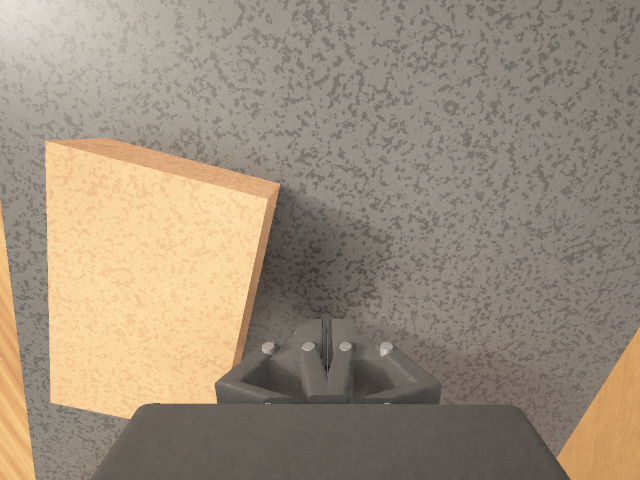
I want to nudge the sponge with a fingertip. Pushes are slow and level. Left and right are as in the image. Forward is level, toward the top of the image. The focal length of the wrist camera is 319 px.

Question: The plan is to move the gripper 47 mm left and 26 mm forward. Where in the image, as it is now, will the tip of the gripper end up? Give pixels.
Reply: (217, 286)

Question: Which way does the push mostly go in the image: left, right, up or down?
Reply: left

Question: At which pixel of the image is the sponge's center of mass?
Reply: (164, 293)

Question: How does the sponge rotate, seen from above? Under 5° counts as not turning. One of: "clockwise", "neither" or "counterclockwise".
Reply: counterclockwise

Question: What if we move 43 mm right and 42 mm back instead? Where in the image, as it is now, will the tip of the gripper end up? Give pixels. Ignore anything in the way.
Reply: (413, 411)

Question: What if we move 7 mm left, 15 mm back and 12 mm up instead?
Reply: (310, 385)
